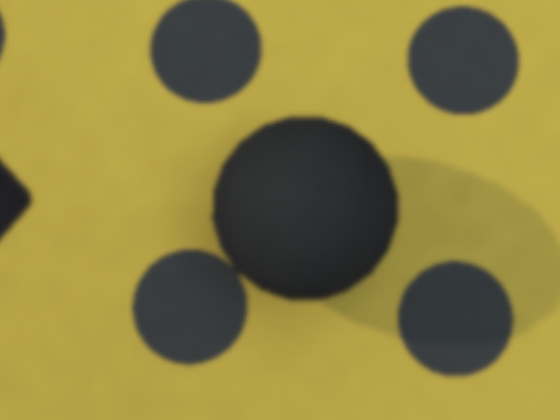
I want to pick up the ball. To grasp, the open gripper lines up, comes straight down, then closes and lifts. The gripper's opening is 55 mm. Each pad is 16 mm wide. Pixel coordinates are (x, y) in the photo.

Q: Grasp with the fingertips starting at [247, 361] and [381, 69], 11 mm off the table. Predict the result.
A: It's held firmly, and lifts cleanly.
